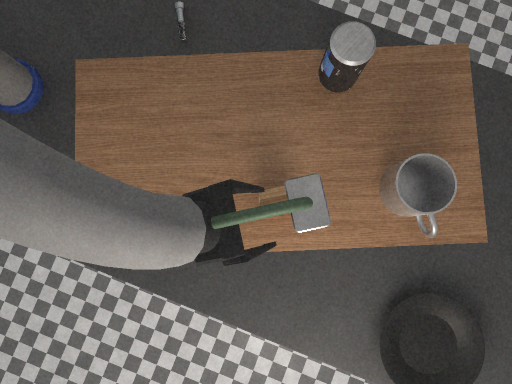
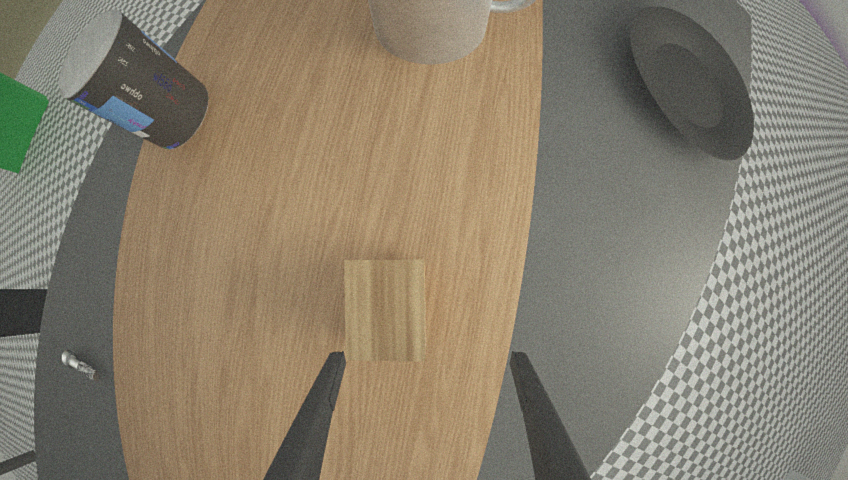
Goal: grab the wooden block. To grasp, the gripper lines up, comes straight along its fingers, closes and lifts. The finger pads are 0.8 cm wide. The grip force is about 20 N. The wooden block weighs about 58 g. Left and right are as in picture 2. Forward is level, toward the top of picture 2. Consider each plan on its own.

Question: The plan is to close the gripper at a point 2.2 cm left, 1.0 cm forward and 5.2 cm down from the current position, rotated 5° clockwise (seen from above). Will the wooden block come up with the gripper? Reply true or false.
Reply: true

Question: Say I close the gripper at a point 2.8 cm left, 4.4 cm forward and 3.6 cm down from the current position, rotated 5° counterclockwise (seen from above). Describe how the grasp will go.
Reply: It's held firmly, and lifts cleanly.

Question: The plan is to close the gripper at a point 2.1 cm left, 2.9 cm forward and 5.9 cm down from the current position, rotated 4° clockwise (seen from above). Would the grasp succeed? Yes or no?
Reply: Yes

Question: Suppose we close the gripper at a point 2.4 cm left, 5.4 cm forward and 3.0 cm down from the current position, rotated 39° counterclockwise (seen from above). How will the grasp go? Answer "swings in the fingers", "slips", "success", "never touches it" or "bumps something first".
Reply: slips

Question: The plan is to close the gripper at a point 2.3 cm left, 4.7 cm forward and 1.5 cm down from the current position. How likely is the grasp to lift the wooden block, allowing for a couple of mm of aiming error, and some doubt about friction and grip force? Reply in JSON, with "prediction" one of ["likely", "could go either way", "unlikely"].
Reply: {"prediction": "unlikely"}

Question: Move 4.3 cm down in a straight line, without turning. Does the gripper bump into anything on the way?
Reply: Yes

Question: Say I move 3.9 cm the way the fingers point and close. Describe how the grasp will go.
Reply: A finger hits the wooden block on the way in.

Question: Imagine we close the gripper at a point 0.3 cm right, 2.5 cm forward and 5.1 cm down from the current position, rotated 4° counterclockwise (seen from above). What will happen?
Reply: A finger hits the wooden block on the way in.

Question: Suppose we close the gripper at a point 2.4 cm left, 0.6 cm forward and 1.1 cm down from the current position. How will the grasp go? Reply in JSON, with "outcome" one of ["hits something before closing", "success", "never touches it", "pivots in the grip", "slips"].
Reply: {"outcome": "never touches it"}

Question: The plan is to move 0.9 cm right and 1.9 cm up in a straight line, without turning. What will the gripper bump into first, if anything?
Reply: Nothing
